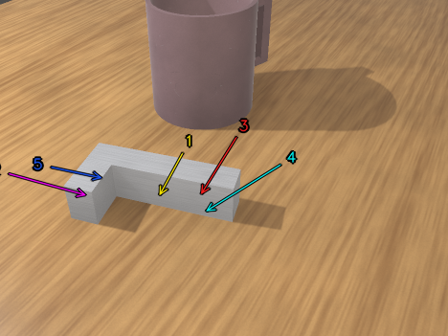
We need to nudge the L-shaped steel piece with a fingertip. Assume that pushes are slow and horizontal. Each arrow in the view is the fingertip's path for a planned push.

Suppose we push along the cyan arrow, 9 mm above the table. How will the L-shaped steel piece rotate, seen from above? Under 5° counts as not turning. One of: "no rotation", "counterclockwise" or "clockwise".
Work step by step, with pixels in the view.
The push goes from [280, 164] to [207, 210].
In the view, it goes mostly left.
The center of mass is at [147, 182]. Projected to the push's height, it's at [148, 187].
The push's line passes below the center of mass.
Pushing left, below the center of mass, turns it clockwise.
Answer: clockwise
